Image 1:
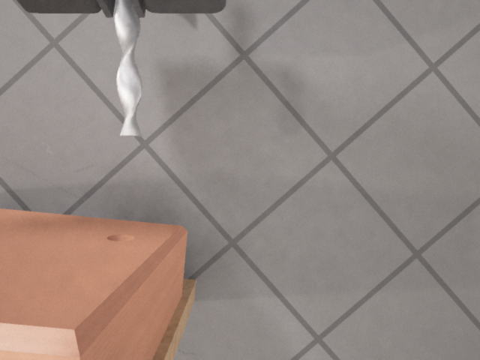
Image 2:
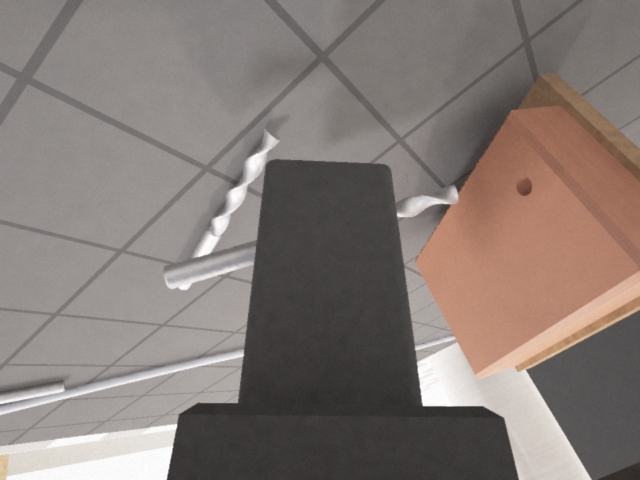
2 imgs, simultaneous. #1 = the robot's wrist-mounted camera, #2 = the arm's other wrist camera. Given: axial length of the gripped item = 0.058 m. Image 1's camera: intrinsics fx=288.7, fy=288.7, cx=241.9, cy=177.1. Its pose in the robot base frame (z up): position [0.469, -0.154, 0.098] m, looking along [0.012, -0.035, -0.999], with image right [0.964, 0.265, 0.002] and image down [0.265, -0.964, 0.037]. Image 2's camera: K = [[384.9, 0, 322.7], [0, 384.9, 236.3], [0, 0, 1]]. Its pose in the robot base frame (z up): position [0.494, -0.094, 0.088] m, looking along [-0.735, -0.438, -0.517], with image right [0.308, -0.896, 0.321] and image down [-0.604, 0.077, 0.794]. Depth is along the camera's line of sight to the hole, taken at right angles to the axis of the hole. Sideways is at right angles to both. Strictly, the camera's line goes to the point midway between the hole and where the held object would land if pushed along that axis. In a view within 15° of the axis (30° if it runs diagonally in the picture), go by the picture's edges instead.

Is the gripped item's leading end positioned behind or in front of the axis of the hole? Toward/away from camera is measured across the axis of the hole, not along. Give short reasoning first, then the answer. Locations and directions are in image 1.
Image 1: leading end at (131, 135), hole at (120, 237)
Image 2: leading end at (454, 193), hole at (523, 186)
Let g be the gap along the axis, d the offset away from image 1's camera, and s the offset to the right in image 1
s ≈ 0.3 mm
In image 1 it looks 16.9 mm out along the axis: 0.97 g + 0.26 d = 16.9
In image 2 it looks -1.0 mm across the axis (down is positive): -0.55 d - 0.83 s = -1.0
Solving: g = 17.1 mm, d = 1.4 mm
So: Behind
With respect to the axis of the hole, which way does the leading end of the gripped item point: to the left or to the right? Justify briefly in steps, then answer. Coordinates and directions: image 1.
Leading end at (131, 135)
20 mm back along its center line: (127, 12)
If it were straight, that would be at (141, 16)
The difference has a component of 14.3 px to the left
At about 6.66 px/mm, that's 14.3 / 6.66 = 2.1 mm
Its tail end leans asin(2.1 / 20) = 6° that way, so its leading end points to the right
So: Right
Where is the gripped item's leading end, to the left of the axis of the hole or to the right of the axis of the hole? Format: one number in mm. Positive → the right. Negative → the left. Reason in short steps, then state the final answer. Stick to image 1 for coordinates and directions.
Leading end at (131, 135), hole at (120, 237)
Gap along the axis ≈ 17.2 mm
Pushed straight in, it lands at (123, 236)
Its miss has a component of 2.2 px to the right
Scale that way ≈ 6.37 px/mm
Offset = 2.2 / 6.37 = 0.3 mm
So: 0.3
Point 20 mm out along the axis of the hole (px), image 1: (130, 118)
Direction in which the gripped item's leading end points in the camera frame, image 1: [0.00, 1.00, 0.09]
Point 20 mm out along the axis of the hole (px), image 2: (446, 200)
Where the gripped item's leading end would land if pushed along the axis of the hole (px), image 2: (520, 182)
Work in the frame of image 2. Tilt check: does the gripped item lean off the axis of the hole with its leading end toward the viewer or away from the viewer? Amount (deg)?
3 degrees toward
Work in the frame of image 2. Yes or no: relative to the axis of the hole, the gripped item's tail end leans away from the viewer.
Yes
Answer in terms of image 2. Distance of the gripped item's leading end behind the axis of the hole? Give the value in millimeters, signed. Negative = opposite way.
0.8
